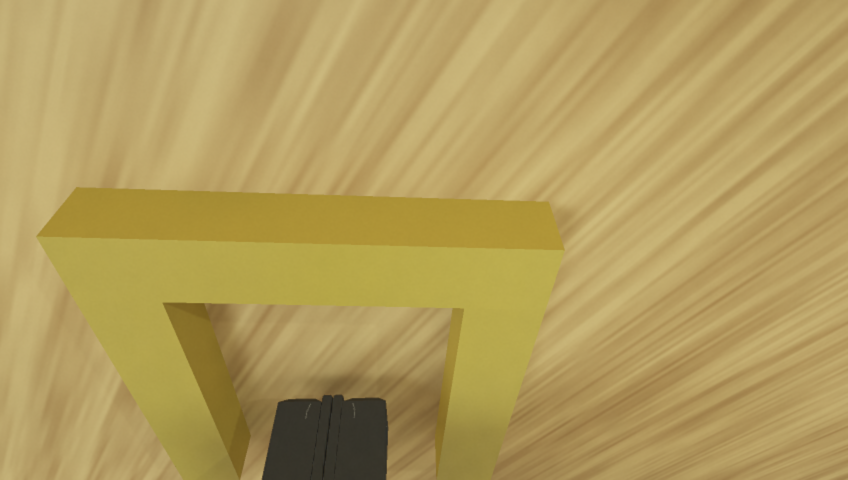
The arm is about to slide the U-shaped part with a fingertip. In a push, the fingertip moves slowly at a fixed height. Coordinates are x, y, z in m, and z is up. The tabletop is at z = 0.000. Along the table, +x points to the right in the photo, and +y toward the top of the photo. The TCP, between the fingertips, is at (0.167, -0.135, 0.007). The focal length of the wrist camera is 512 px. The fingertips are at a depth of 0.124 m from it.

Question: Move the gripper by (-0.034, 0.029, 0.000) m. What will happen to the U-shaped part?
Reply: It slides, and turns clockwise by about 15° (seen from above).

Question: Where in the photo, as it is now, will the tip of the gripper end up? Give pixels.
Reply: (151, 336)

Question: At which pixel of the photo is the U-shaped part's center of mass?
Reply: (328, 345)

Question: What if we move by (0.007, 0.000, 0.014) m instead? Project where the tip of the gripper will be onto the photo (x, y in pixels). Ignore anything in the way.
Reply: (359, 466)
